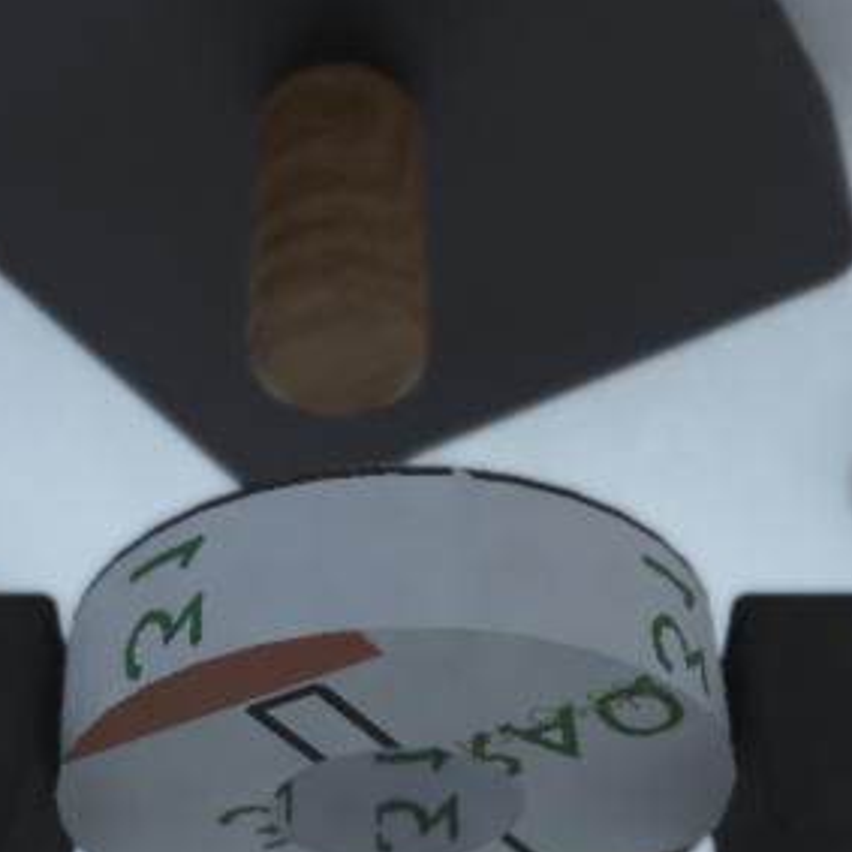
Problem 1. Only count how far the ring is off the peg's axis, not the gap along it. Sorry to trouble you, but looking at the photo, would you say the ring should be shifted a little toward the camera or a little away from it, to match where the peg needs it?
away
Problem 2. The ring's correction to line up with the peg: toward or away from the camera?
Away
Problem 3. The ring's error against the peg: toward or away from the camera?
Toward
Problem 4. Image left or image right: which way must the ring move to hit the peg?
Image left
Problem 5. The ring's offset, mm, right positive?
4.2 mm
